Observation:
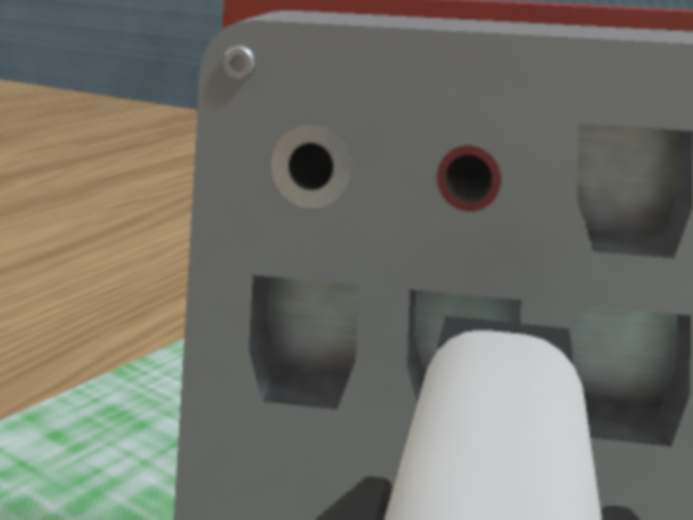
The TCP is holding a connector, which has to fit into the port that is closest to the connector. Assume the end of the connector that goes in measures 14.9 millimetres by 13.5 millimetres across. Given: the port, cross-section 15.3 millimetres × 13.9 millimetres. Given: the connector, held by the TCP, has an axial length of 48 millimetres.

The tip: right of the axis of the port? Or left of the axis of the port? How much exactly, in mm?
5.1 mm right
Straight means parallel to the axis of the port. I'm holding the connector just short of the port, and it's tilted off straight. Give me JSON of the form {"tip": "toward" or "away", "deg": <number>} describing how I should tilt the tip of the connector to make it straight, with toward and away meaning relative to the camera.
{"tip": "toward", "deg": 4.3}
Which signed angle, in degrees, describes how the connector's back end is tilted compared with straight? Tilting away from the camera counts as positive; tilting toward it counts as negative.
-4.3°
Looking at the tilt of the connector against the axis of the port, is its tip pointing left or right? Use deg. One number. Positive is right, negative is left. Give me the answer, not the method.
+1.3
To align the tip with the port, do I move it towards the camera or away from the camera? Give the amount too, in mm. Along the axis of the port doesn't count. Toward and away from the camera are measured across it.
2.9 mm away
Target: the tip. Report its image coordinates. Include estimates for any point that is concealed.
(504, 394)
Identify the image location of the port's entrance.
(462, 358)
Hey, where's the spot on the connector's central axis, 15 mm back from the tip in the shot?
(500, 461)
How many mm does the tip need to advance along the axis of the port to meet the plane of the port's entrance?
13.6 mm
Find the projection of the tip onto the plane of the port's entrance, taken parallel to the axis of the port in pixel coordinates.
(505, 340)
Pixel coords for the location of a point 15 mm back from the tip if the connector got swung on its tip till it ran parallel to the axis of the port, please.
(503, 475)
